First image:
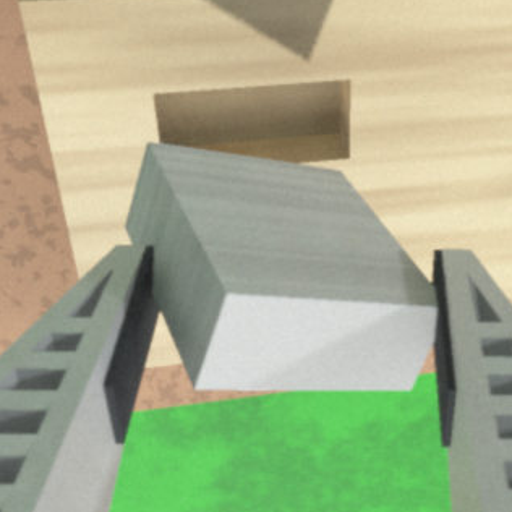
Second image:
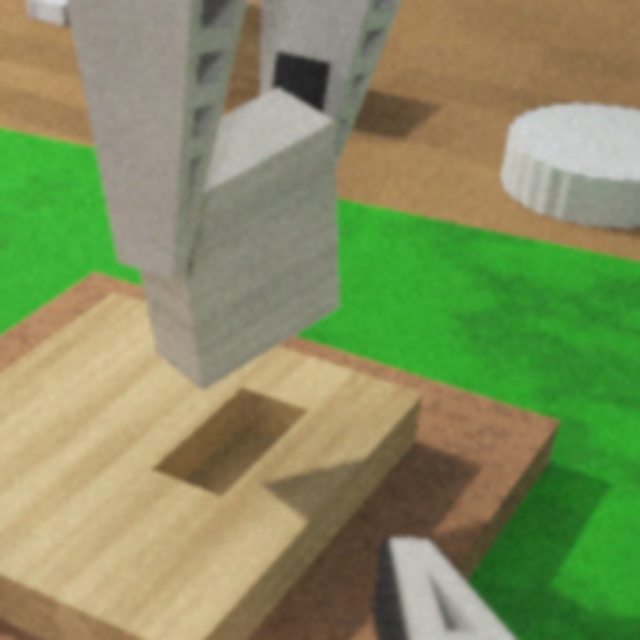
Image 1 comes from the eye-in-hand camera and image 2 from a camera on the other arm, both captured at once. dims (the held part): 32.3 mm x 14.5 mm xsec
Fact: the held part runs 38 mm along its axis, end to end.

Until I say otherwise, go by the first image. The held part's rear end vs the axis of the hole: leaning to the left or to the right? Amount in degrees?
12.3° right

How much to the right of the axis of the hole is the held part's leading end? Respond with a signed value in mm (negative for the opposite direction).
-5.5

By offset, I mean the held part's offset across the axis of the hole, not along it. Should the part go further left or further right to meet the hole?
right

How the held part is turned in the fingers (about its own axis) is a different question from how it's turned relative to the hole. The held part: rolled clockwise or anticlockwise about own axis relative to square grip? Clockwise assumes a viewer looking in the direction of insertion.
clockwise

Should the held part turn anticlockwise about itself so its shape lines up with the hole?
yes
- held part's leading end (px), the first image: (236, 197)
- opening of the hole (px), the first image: (256, 127)
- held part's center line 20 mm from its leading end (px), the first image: (279, 267)
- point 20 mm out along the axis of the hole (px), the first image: (270, 188)
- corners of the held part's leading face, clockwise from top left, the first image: (147, 141), (340, 169), (311, 244), (124, 226)
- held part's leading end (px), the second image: (247, 329)
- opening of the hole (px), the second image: (232, 438)
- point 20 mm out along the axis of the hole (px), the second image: (234, 348)
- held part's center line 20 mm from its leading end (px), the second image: (238, 240)
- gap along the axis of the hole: 21.1 mm
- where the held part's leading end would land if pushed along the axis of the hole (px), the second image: (245, 424)
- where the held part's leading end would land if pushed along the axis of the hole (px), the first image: (224, 132)

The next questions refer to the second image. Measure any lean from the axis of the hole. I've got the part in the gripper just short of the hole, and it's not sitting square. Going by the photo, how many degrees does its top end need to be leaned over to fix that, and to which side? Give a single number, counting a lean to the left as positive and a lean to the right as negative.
-6.2°

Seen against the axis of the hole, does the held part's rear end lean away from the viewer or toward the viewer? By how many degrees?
10.8° toward

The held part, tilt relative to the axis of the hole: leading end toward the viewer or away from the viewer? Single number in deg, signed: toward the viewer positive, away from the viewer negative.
-10.8
